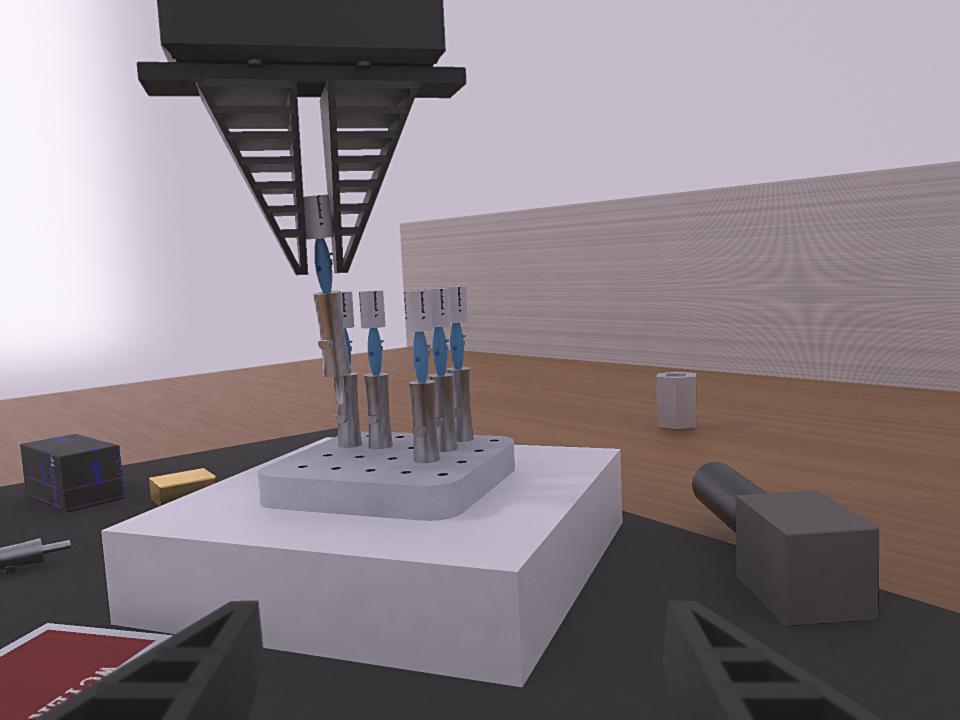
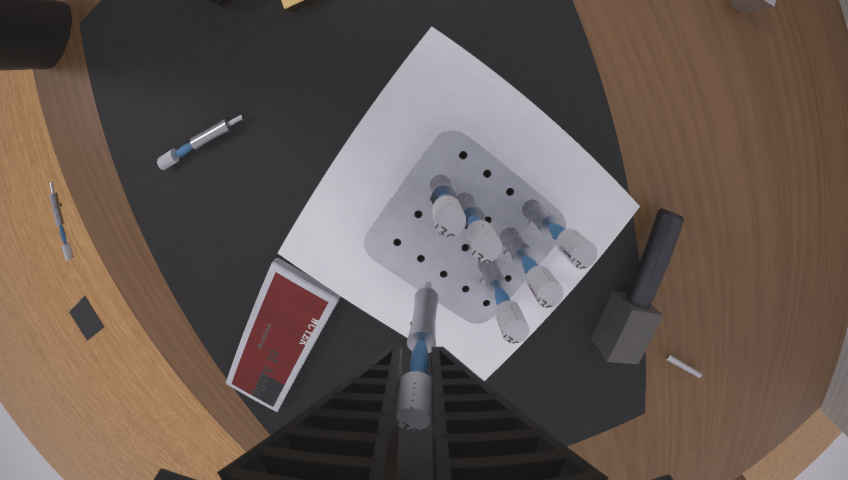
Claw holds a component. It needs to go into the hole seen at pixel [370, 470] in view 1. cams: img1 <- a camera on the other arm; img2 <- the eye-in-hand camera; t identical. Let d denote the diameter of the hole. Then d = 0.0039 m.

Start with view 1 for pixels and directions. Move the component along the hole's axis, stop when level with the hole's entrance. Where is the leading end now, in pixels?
(345,469)
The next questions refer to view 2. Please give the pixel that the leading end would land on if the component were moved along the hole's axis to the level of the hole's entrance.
(427,263)
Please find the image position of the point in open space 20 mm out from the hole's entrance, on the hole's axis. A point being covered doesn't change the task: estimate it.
(446,292)
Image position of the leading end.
(428,285)
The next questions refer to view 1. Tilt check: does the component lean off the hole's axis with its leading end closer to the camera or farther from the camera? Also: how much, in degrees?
farther, 4°
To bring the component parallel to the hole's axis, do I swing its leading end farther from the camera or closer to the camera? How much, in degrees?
closer, 4°
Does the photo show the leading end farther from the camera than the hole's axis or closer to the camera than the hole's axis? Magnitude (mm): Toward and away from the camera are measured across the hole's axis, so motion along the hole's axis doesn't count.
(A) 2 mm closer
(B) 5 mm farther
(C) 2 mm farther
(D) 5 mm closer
B
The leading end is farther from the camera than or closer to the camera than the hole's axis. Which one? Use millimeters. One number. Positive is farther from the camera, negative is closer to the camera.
+5
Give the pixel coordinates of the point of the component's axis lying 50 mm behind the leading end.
(323,263)
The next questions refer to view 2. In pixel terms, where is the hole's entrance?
(443,274)
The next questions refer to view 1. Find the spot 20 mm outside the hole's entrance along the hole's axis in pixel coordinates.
(366,415)
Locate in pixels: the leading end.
(341,403)
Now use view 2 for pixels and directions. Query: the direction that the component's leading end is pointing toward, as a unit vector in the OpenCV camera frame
[0.07, -0.38, 0.92]
